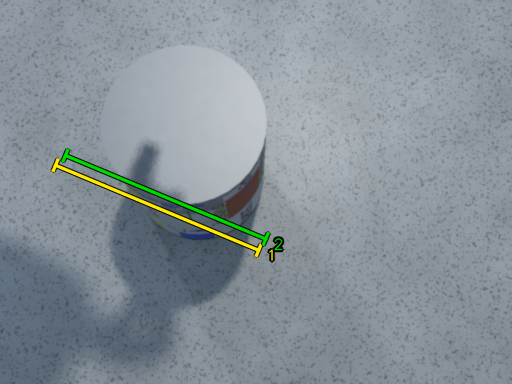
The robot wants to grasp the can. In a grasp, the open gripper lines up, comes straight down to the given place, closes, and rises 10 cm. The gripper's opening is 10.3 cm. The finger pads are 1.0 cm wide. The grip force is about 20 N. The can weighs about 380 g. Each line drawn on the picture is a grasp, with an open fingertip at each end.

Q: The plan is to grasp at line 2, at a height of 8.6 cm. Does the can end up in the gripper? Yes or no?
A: No
